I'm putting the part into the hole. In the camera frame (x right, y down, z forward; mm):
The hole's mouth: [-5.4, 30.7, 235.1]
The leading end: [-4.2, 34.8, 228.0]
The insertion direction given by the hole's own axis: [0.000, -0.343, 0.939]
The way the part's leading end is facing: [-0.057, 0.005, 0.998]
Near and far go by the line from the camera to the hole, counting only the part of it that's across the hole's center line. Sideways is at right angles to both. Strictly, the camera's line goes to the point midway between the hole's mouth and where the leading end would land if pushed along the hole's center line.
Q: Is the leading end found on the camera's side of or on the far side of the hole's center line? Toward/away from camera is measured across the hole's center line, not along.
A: far side
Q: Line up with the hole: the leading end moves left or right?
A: left
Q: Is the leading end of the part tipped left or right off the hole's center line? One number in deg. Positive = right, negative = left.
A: -2
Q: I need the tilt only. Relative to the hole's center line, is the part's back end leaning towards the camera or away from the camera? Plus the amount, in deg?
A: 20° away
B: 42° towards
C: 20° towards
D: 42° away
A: C
